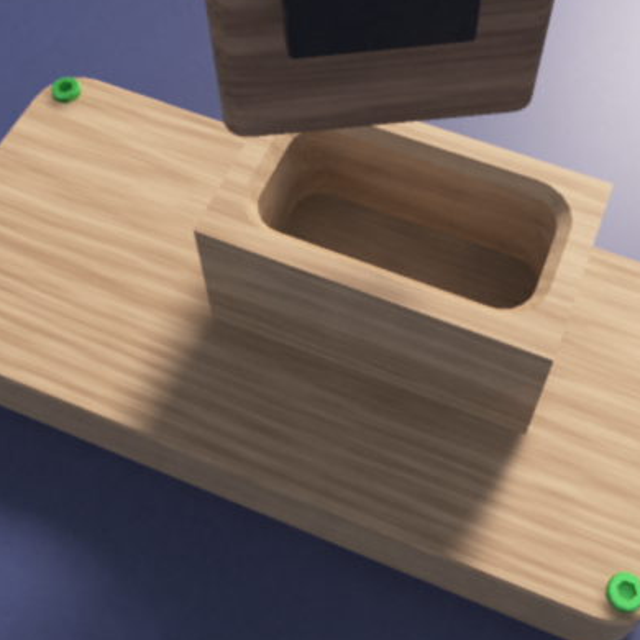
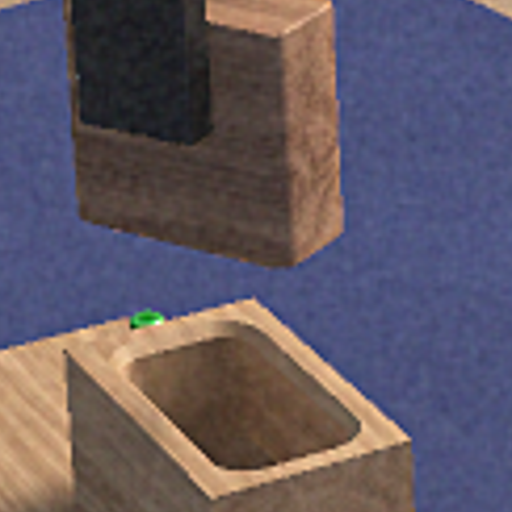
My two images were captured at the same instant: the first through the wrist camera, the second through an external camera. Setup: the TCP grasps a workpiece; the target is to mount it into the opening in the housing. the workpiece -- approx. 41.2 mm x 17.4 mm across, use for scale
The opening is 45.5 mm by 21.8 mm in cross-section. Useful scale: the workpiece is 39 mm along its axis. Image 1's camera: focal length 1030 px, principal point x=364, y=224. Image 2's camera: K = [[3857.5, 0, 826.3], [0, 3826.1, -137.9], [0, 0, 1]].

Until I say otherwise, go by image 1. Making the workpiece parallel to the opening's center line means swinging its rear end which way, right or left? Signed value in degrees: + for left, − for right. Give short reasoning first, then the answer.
Leading end at x=373, y=77
10 mm back along its center line: x=375, y=23
If it were straight, that would be at x=375, y=23
The difference has a component of 0.0 px left
At about 7.87 px/mm, that's 0.0 / 7.87 = 0.0 mm
Its rear end leans asin(0.0 / 10) = 0° that way
=> 0

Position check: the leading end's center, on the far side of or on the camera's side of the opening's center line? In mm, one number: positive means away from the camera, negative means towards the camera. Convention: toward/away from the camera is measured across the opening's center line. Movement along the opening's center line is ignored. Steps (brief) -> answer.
Image 1: leading end at x=373, y=77, opening at x=407, y=206
Image 2: leading end at x=209, y=224, opening at x=233, y=392
Let g be the gap along the axis, d the offset away from image 1's camera, and s the offset to the right in image 1
s ≈ -6.0 mm
In image 1 it looks 17.1 mm out along the axis: 0.57 g + 0.82 d + 0.03 s = 17.1
In image 2 it looks 26.5 mm out along the axis: 0.88 g + 0.31 d - 0.35 s = 26.5
Solving: g = 26.9 mm, d = 2.4 mm
=> 2.4

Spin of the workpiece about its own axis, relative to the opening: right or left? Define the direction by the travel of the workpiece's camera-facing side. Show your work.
Across its leading end, its midline runs from x=224, y=90 to x=519, y=63
Matched to the opening, that would run from x=239, y=34 to x=516, y=121
So it's rolled about 30° right
=> Right

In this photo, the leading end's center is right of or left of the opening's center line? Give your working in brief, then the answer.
Leading end at x=373, y=77, opening at x=407, y=206
Gap along the axis ≈ 26.8 mm
Pushed straight in, it lands at x=369, y=192
Its miss has a component of 38.3 px left
Scale that way ≈ 6.41 px/mm
Offset = 38.3 / 6.41 = 6.0 mm
=> Left
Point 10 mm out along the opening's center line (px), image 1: x=410, y=168
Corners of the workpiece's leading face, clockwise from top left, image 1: x=220, y=45, x=506, y=20, x=533, y=109, x=228, y=139
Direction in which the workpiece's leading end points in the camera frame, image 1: [-0.02, 0.55, 0.83]
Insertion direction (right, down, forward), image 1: [-0.02, 0.55, 0.83]
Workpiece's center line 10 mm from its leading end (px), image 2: x=206, y=167
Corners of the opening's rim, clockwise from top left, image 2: x=111, y=353, x=235, y=320, x=360, y=434, x=231, y=471
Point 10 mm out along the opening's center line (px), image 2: x=230, y=336
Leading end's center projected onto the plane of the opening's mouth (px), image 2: x=218, y=376
